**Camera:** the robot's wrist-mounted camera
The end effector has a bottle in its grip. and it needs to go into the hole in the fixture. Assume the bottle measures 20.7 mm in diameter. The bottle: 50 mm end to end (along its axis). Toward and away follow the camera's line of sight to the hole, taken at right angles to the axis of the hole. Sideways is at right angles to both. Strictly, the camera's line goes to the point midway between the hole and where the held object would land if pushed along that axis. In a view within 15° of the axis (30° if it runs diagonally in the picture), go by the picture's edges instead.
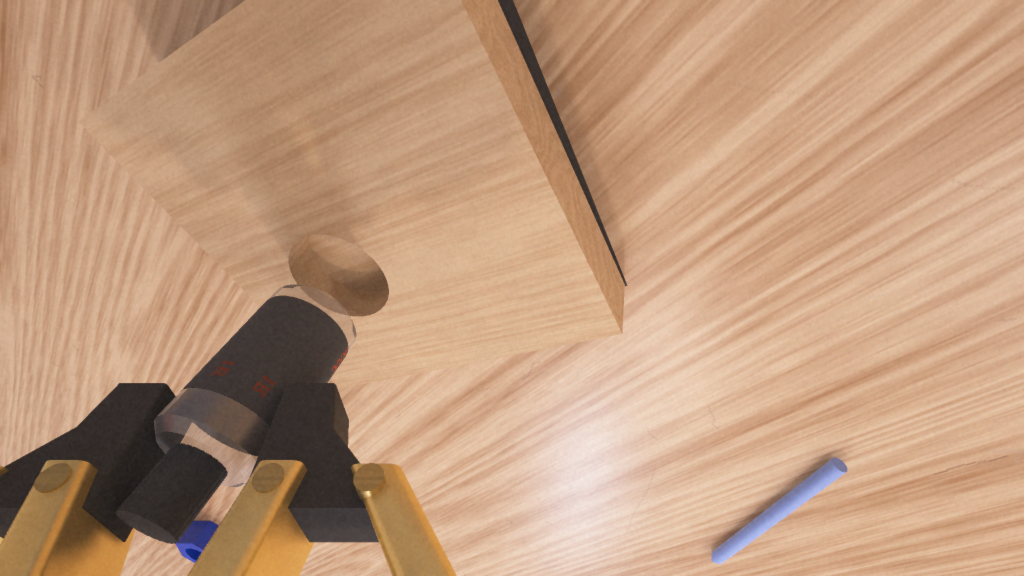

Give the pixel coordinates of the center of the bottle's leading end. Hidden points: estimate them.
[319, 313]
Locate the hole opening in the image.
[338, 278]
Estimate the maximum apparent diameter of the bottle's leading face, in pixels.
75 px
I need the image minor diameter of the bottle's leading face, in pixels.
41 px
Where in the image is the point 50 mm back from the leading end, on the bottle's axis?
[148, 525]
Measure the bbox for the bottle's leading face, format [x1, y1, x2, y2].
[286, 286, 352, 339]
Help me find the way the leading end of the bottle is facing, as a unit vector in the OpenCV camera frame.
[0.27, -0.63, 0.73]
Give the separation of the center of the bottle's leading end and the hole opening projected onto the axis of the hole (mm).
11 mm
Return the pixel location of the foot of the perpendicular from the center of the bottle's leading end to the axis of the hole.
[317, 308]
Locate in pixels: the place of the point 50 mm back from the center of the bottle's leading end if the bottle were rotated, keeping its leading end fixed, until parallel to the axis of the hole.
[166, 530]
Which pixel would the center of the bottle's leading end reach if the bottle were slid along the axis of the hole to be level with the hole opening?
[340, 283]
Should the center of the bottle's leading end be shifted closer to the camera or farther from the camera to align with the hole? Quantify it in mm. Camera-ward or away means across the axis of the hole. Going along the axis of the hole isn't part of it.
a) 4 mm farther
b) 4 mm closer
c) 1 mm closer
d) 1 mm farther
c
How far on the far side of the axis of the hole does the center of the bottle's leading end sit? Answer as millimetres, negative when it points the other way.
+1
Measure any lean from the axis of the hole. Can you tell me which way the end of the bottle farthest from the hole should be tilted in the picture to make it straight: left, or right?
Right
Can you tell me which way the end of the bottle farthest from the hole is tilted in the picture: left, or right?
Left
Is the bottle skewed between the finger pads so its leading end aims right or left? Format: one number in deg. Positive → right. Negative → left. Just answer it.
+15
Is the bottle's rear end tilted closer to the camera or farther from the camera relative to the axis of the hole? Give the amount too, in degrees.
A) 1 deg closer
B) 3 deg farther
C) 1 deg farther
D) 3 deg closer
B
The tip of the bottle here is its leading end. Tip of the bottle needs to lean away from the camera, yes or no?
Yes
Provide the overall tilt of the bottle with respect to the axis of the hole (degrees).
4 deg
